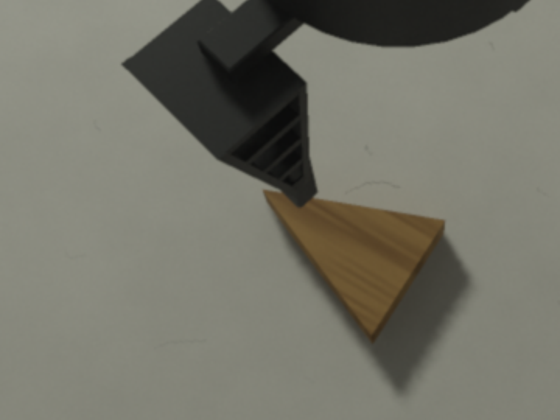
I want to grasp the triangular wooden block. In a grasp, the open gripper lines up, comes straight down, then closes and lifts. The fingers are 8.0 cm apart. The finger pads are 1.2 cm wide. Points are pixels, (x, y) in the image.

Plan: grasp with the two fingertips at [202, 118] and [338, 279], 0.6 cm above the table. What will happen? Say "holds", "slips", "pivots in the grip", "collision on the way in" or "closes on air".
collision on the way in
